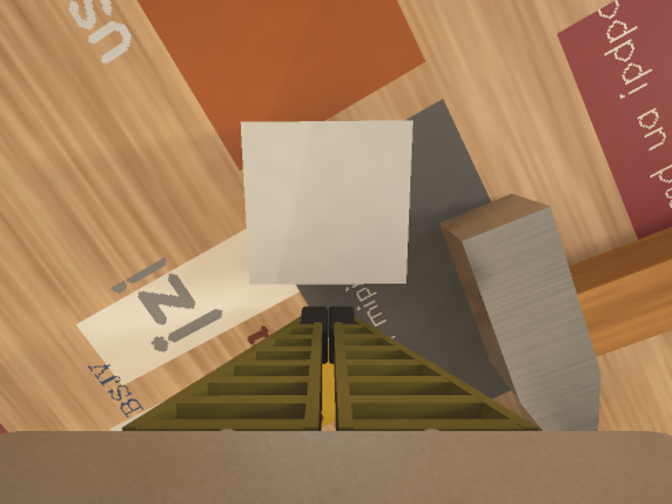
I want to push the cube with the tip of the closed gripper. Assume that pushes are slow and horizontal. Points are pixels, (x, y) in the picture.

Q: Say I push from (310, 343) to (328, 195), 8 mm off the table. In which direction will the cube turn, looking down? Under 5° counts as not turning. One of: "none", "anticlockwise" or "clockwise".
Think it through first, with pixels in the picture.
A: In the picture, it goes mostly up.
The center of mass is at (327, 195). Projected to the push's height, it's at (327, 189).
The push's line passes through the center of mass.
Pushing up, through the center of mass, slides it with almost no turn.
Answer: none
